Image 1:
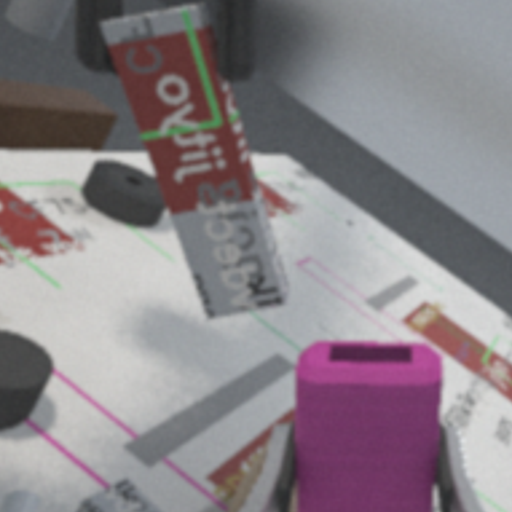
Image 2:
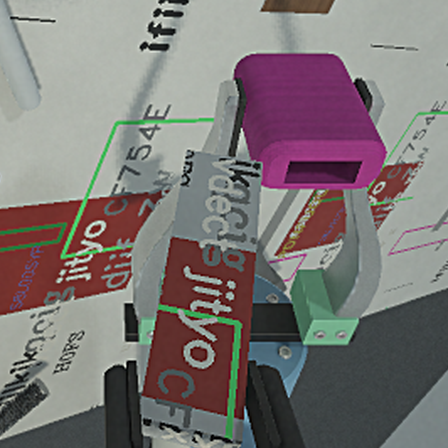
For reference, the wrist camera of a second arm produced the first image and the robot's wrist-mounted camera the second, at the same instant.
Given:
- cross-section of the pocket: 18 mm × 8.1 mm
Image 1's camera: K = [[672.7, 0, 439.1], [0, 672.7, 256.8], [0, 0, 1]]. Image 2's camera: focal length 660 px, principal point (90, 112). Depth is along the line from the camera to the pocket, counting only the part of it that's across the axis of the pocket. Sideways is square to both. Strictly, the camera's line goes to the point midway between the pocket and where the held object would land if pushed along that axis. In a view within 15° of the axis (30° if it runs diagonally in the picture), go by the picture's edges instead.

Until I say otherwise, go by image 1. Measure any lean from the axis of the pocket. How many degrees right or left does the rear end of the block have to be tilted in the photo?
14° right.
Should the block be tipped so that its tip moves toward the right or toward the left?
Its tip should move toward the left.
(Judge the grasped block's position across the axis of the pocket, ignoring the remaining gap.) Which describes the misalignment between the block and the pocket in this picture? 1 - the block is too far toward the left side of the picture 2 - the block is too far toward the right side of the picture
1
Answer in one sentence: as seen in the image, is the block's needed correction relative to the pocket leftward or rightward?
Its needed correction is rightward.
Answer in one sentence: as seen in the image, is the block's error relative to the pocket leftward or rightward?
Its error is leftward.
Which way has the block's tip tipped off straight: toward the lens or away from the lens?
Away from the lens, by 3°.
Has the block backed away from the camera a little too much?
Yes
